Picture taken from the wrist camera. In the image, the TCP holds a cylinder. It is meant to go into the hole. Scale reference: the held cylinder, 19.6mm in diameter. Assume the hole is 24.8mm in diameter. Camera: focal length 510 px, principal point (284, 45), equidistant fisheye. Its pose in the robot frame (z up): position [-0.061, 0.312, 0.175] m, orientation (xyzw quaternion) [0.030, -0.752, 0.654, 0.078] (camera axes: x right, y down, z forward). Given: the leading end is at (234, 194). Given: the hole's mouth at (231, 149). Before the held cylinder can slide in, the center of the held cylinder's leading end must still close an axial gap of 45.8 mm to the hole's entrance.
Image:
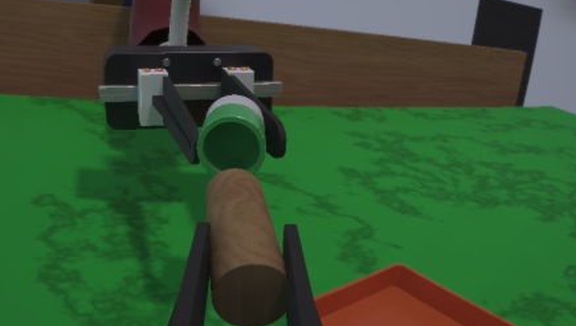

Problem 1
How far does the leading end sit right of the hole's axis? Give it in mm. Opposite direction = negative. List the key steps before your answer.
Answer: Leading end at (234, 194), hole at (231, 149)
Gap along the axis ≈ 45.8 mm
Pushed straight in, it lands at (238, 151)
Its miss has a component of 6.9 px right
Scale that way ≈ 2.33 px/mm
Offset = 6.9 / 2.33 = 3.0 mm
So: 3.0

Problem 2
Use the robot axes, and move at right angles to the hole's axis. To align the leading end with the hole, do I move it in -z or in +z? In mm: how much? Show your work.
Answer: Move right ≈ -3.0 mm, along [-1.00, 0.00, 0.03]
Move away from the camera ≈ -0.5 mm, along [-0.03, 0.02, -1.00]
z: -3.0 × 0.03 + -0.5 × -1.0 = 0.4 mm
So: +z, 0.4 mm

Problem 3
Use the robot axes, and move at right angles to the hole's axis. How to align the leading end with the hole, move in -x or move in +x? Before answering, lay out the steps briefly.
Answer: Move right ≈ -3.0 mm, along [-1.00, 0.00, 0.03]
Move away from the camera ≈ -0.5 mm, along [-0.03, 0.02, -1.00]
x: -3.0 × -1.0 + -0.5 × -0.03 = 3.0 mm
So: +x

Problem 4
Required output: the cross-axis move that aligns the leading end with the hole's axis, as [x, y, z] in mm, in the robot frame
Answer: [3.0, 0.0, 0.4]

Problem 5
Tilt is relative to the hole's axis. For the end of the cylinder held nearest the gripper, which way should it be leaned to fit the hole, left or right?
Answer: left

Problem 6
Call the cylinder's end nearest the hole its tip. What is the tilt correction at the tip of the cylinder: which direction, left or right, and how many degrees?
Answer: Right, 6°

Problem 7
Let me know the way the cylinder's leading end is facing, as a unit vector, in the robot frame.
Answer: [0.10, -0.99, -0.02]
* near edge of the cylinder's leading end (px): (237, 168)
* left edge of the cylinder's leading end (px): (206, 192)
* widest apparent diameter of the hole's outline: 58 px
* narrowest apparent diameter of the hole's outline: 54 px
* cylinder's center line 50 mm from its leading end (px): (248, 273)
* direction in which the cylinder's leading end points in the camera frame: [-0.16, -0.14, 0.98]
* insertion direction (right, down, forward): [-0.06, -0.13, 0.99]
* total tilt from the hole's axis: 6°
